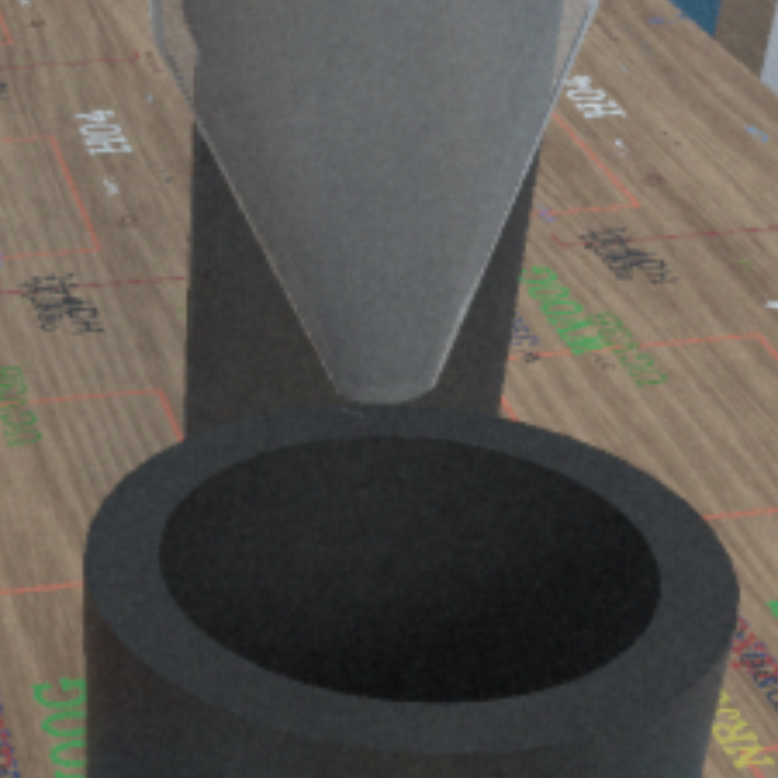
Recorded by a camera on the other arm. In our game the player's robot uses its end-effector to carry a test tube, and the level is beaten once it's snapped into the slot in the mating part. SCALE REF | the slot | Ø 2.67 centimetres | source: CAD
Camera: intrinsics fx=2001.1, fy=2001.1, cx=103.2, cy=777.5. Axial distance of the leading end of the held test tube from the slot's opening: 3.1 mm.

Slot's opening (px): [406, 556]
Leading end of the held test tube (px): [385, 382]
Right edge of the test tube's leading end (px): [436, 380]
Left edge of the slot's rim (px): [161, 535]
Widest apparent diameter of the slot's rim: 501 px
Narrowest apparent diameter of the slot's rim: 264 px
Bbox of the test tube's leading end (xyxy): [335, 362, 436, 403]
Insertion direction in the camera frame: [0.00, 0.78, 0.62]
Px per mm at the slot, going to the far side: 9.8
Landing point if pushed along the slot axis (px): [381, 429]
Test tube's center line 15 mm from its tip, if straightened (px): [410, 128]

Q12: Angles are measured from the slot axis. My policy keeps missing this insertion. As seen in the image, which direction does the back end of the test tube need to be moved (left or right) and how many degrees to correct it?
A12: Right, 7 degrees

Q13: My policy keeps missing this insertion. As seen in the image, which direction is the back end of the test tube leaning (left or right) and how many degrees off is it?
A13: Left, 7 degrees

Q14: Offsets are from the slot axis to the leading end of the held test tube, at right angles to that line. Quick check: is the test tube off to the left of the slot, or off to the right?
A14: It's off to the left.

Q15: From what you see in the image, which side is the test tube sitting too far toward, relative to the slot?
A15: The left

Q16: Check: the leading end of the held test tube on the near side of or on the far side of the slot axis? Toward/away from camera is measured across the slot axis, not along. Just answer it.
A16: Far side

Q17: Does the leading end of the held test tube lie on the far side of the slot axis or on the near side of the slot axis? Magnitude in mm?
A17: Far side, 14 mm

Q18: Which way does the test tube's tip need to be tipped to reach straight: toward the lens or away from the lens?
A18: Away from the lens, by 3°.
